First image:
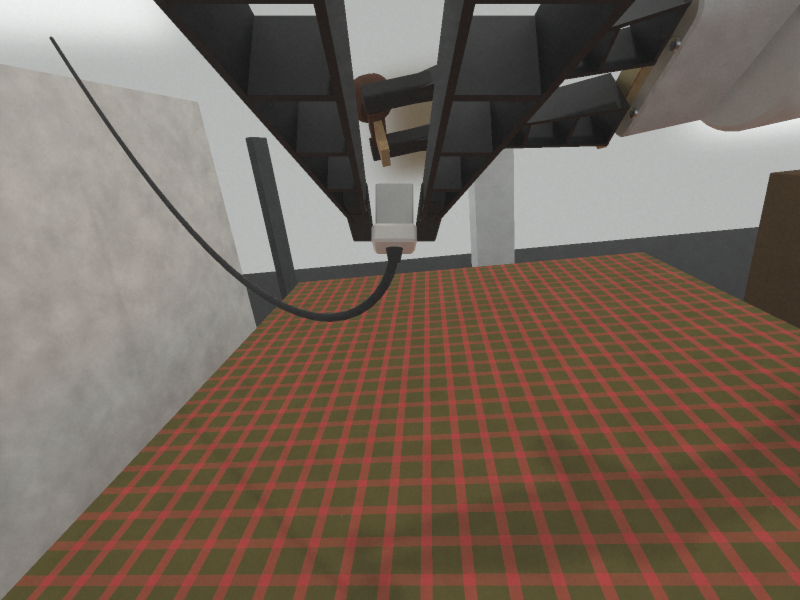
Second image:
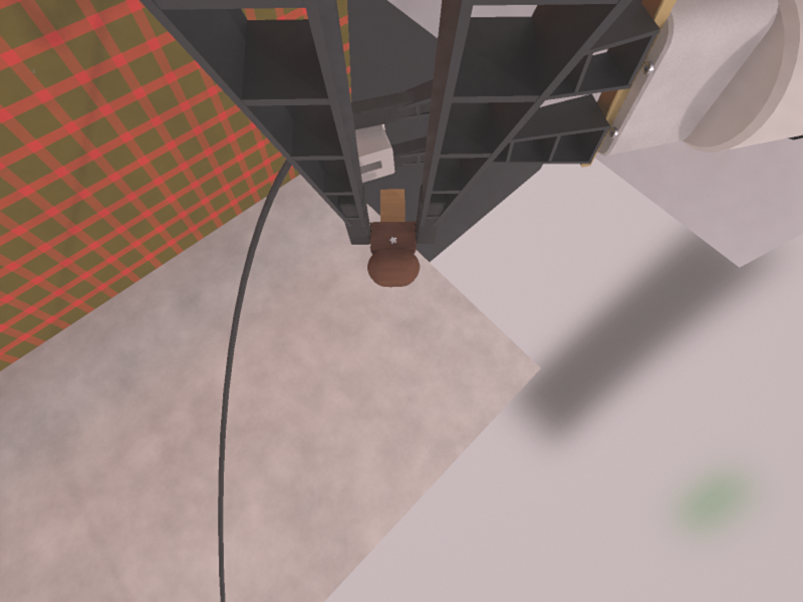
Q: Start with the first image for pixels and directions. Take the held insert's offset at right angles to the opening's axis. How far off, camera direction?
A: 6.2 mm too close to the camera.

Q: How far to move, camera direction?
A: 6.2 mm away from the camera.

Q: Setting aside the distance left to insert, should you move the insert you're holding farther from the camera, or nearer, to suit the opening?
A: Farther

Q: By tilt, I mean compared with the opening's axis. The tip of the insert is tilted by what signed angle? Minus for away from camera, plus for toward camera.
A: +17.7°

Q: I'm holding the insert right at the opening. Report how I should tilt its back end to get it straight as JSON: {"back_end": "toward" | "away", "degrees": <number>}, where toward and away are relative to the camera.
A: {"back_end": "toward", "degrees": 17.7}

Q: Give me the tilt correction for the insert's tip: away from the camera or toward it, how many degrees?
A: Away from the camera, 17.7°

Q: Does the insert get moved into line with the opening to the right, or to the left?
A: right

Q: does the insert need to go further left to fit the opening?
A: no

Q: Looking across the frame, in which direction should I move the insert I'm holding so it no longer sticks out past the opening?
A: To the right.

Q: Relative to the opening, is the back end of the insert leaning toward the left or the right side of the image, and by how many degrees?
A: Toward the left side, 11.9 degrees
